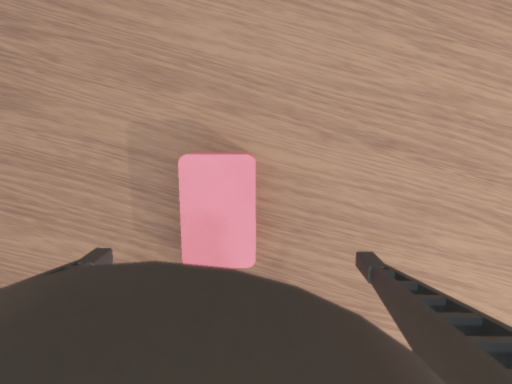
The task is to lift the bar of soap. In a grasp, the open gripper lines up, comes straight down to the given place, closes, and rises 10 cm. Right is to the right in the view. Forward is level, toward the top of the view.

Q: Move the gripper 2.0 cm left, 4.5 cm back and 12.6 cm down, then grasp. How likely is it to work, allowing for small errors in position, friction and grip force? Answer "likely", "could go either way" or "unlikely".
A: likely
